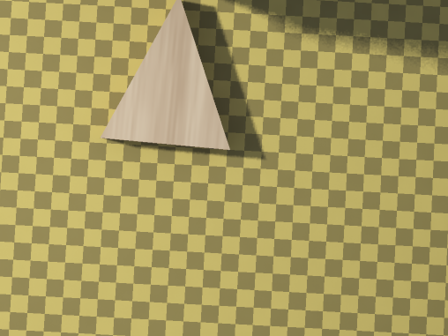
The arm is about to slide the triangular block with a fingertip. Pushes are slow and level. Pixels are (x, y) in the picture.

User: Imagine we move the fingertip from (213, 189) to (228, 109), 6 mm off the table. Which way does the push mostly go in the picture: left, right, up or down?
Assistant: up

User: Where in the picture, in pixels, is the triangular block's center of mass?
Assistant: (170, 95)

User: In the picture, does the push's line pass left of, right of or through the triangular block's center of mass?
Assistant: Right of it

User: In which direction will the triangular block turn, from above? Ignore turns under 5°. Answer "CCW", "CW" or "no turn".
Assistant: CCW
